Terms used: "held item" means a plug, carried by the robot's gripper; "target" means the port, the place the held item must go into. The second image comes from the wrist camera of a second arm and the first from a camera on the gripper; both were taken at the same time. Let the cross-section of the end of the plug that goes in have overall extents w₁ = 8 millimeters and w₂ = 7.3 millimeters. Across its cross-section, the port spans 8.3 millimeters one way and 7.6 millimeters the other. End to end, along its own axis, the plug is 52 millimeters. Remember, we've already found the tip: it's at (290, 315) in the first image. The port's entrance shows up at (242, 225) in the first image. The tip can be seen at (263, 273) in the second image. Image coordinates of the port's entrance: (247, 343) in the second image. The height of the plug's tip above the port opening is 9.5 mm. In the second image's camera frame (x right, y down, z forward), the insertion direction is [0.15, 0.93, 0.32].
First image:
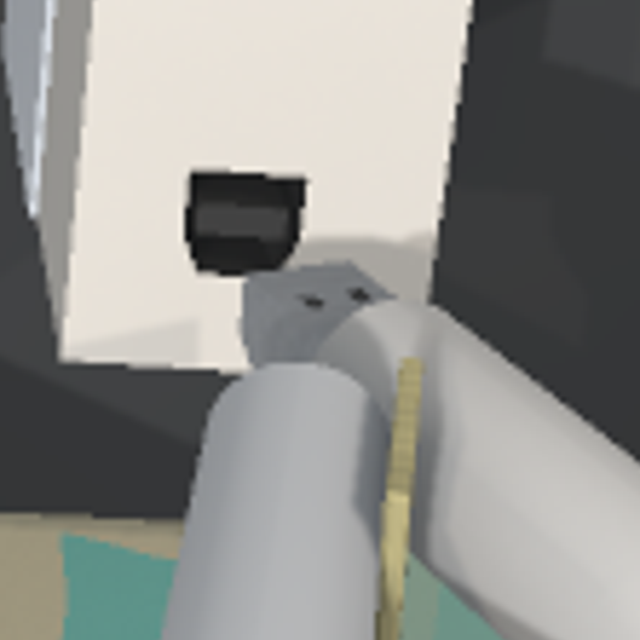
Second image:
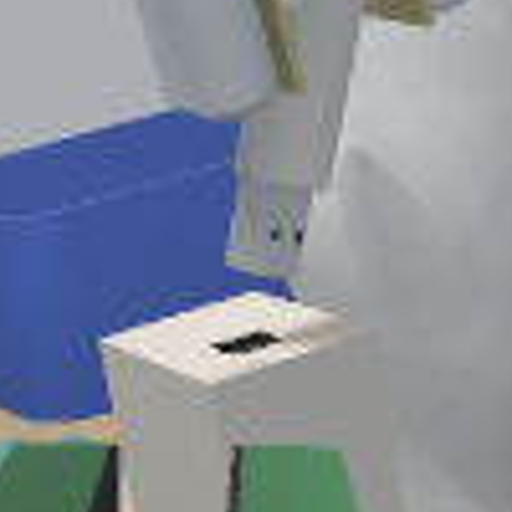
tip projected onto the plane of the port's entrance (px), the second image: (275, 341)
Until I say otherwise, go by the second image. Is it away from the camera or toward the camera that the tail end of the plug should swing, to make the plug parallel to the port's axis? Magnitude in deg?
toward, 7.5°
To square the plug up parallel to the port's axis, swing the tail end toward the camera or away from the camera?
toward
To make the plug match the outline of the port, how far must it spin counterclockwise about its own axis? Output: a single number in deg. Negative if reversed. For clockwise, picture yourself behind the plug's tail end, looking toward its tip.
-3.1
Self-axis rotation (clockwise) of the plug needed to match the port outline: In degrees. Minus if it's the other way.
3.1
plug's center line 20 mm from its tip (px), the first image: (440, 441)
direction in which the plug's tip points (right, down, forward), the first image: [-0.47, -0.47, 0.75]
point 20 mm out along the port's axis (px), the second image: (223, 198)
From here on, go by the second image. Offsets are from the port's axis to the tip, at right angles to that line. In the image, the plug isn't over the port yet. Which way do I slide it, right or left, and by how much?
Left, 4 mm
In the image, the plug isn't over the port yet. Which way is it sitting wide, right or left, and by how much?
Right, 4 mm
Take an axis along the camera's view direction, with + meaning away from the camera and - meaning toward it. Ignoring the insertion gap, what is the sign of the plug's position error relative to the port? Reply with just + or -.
-
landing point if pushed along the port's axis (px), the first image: (273, 268)
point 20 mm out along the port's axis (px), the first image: (279, 326)
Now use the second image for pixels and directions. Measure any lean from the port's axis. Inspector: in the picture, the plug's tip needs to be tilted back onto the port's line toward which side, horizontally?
Right
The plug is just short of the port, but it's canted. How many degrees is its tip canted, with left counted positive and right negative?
+19.9°
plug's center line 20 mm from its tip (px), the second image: (291, 123)
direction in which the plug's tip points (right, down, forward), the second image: [-0.18, 0.97, 0.18]
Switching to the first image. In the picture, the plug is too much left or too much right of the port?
Too much right
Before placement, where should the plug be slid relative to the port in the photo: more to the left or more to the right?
It should be slid more to the left.
